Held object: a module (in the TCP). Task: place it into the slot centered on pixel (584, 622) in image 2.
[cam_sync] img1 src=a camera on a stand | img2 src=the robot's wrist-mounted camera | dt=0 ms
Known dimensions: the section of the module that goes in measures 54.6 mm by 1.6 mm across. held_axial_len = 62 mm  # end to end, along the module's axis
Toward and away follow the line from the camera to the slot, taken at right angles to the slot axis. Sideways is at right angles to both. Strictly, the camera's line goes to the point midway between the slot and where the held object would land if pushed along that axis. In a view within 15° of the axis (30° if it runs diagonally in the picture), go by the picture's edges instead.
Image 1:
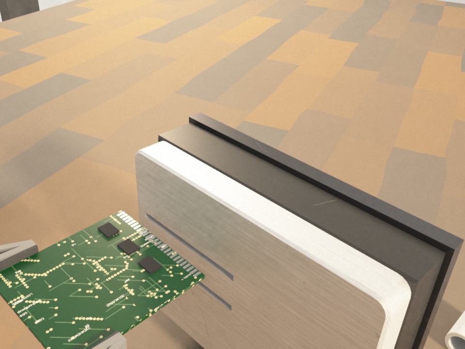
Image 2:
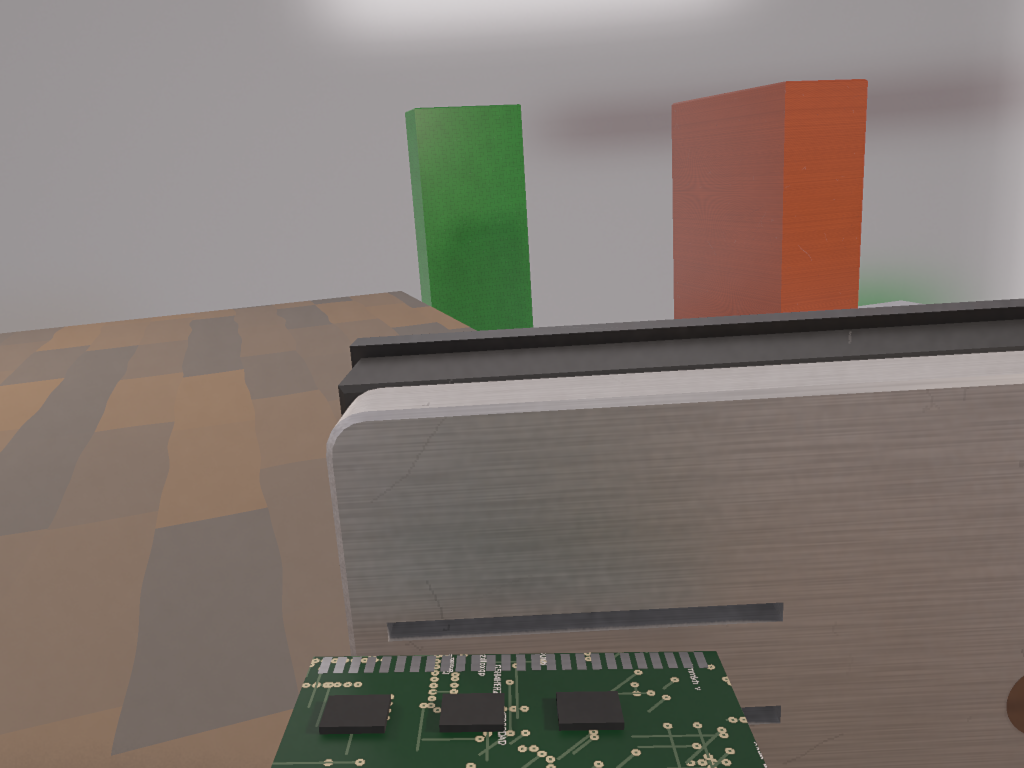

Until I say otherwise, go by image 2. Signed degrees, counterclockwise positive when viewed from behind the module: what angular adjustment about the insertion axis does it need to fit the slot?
+3

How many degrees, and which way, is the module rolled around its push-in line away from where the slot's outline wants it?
3° clockwise.

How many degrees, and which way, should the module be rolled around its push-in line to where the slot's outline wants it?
3° counterclockwise.

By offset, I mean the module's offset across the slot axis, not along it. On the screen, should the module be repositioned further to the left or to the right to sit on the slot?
It should be repositioned further to the right.

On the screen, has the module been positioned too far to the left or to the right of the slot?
It has been positioned too far to the left.

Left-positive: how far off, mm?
10 mm

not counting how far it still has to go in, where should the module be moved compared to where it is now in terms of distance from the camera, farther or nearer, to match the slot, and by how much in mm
nearer, 2 mm
